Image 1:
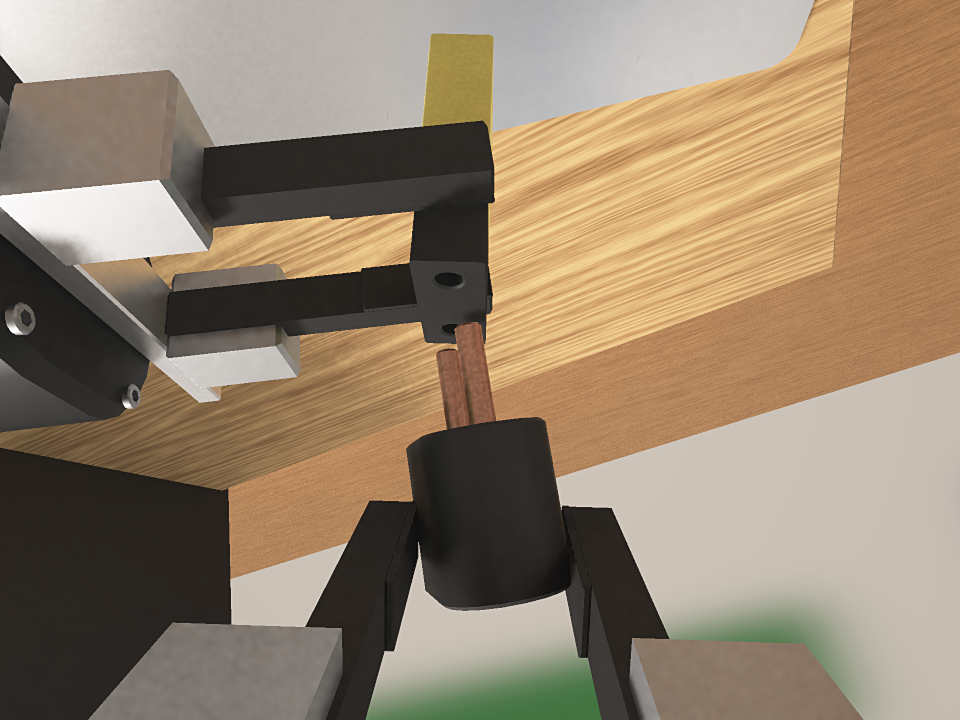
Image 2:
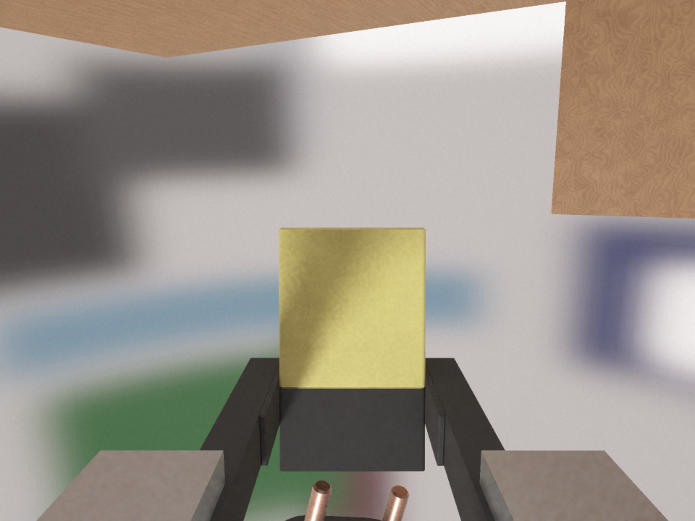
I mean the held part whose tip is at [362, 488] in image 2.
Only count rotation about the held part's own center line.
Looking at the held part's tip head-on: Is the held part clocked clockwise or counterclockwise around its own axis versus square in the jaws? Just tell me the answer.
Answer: Counterclockwise
